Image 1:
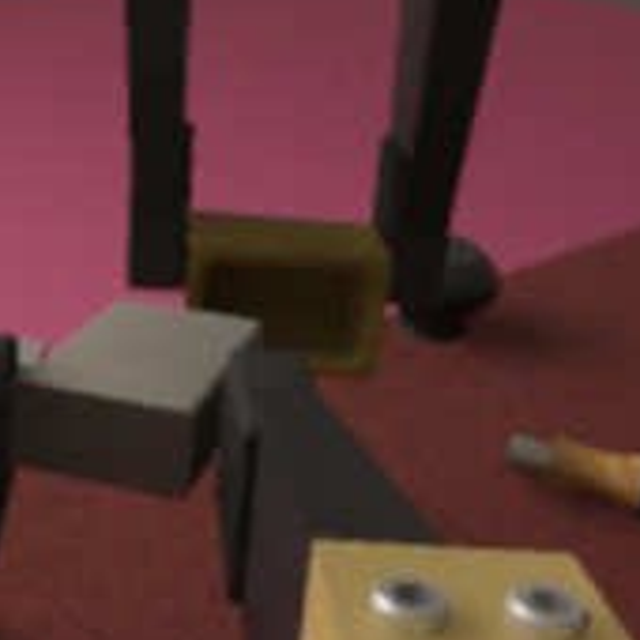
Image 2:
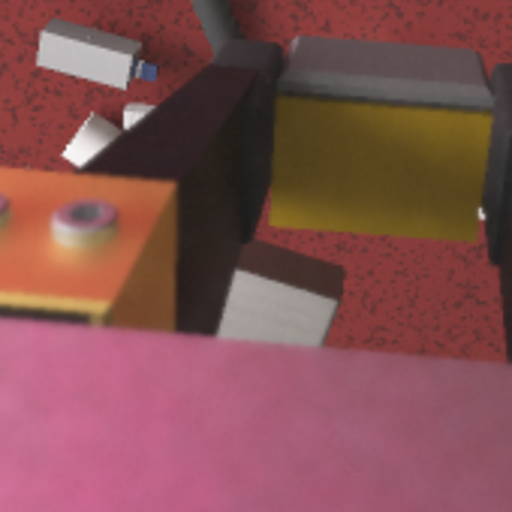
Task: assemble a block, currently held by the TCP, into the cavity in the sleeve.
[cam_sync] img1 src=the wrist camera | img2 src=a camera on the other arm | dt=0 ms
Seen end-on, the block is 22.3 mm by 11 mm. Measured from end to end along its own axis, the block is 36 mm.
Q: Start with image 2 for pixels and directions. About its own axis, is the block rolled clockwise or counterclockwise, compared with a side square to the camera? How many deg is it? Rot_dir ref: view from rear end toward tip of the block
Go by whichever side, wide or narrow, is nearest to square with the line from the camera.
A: 4 degrees clockwise
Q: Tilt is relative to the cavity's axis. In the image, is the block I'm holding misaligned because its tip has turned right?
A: Yes
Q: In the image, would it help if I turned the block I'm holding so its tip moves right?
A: No
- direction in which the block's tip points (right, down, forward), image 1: [0.29, -0.23, 0.93]
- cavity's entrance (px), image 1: (283, 313)
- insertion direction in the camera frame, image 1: [0.04, -0.27, 0.96]
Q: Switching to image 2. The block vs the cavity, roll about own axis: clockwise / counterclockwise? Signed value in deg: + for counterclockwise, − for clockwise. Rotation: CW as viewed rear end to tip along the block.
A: 0
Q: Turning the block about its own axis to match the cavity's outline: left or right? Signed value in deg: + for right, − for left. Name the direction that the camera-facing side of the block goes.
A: 0
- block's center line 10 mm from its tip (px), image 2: (262, 313)
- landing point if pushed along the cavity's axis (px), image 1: (188, 316)
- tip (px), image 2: (280, 264)
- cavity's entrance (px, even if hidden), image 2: (374, 203)
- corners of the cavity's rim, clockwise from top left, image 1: (206, 263), (370, 276), (360, 362), (198, 349)
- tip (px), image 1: (186, 346)
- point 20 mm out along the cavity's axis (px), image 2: (365, 311)
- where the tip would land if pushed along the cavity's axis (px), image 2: (284, 191)
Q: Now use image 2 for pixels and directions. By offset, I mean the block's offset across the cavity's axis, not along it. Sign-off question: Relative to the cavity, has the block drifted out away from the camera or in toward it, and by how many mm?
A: Out away from the camera, 2.3 mm
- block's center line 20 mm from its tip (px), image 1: (143, 392)
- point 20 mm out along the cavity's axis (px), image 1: (292, 358)
